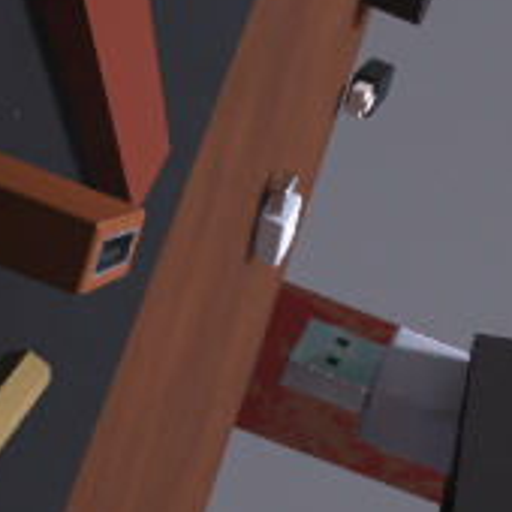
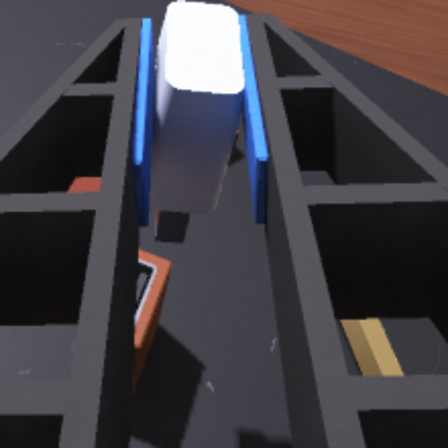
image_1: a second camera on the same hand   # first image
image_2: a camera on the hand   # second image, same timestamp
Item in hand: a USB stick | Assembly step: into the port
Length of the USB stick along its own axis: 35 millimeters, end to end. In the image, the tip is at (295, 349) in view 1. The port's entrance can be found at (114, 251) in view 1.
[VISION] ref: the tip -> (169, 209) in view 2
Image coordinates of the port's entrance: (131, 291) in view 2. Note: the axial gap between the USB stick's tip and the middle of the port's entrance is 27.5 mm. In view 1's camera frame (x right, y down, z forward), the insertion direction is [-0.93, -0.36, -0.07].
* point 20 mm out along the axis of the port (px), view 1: (252, 305)
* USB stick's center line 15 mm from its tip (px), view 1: (394, 388)
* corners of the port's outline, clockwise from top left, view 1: (103, 241), (135, 230), (125, 261), (93, 274)
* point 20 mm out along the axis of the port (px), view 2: (142, 229)
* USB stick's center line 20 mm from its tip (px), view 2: (187, 125)
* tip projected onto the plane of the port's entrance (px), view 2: (150, 298)
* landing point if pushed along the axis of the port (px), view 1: (107, 277)

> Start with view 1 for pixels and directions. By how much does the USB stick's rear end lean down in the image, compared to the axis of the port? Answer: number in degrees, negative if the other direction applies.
0.0

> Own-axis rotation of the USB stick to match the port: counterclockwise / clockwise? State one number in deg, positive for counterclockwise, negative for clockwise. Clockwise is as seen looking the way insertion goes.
-18.0

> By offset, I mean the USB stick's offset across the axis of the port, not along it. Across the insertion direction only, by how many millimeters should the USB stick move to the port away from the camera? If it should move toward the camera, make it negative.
-1.2 mm

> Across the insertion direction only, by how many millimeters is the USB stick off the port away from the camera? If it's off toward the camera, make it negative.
+1.2 mm

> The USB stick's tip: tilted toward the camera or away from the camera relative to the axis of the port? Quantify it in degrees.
0.0°
